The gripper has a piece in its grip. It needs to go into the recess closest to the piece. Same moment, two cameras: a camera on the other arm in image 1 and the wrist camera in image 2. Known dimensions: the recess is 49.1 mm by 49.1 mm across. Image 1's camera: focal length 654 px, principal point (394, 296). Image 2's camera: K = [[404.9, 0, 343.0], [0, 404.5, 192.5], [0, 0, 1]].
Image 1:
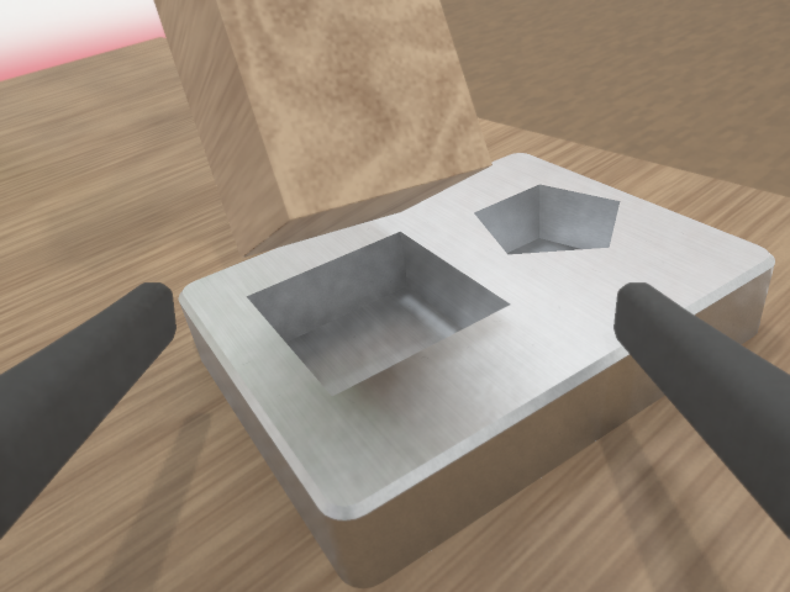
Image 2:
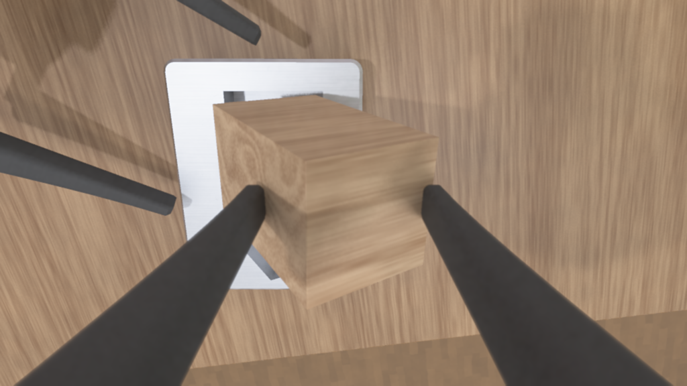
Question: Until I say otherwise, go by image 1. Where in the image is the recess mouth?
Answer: (371, 300)
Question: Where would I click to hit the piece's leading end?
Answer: (357, 215)
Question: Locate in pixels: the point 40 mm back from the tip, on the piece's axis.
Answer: (302, 50)
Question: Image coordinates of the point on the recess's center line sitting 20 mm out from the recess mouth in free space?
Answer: (359, 231)
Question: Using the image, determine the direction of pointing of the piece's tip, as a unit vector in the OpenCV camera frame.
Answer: [0.31, 0.95, 0.04]
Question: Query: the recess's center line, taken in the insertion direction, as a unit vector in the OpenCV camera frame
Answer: [0.12, 0.81, 0.57]
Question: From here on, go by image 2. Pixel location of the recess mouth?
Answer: (275, 140)
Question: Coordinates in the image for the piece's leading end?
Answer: (269, 151)
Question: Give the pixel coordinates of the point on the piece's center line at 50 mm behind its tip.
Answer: (325, 189)
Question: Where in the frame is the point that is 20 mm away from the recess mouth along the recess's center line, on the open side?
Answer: (268, 148)
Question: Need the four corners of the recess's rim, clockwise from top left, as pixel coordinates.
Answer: (222, 90), (322, 90), (324, 186), (231, 186)
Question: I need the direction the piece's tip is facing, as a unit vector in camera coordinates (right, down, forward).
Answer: [-0.55, -0.35, 0.76]
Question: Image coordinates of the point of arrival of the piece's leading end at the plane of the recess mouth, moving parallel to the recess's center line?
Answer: (277, 141)
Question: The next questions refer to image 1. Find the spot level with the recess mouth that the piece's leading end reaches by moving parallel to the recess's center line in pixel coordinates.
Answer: (371, 297)
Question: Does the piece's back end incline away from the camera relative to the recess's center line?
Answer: Yes
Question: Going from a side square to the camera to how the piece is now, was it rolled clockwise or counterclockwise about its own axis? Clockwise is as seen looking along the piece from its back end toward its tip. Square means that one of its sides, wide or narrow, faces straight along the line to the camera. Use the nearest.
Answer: Counterclockwise
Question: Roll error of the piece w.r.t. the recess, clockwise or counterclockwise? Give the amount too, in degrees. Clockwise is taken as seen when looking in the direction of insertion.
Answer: 0°
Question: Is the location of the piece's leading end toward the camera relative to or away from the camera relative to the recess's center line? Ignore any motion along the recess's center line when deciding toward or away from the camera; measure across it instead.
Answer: Away
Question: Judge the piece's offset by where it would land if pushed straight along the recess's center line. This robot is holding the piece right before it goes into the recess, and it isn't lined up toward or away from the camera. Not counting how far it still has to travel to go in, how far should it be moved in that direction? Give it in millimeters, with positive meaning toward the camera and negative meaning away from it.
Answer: +1.1 mm
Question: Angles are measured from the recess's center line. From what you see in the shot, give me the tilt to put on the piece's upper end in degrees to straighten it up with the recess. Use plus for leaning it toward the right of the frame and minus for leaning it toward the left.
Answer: 9°
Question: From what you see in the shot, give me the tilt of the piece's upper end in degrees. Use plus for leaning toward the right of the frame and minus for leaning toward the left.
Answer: -9°
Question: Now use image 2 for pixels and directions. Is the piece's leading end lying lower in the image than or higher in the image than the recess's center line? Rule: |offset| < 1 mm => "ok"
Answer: ok
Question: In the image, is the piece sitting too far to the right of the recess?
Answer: Yes
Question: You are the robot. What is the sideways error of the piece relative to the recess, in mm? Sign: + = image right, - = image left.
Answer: +1.0 mm
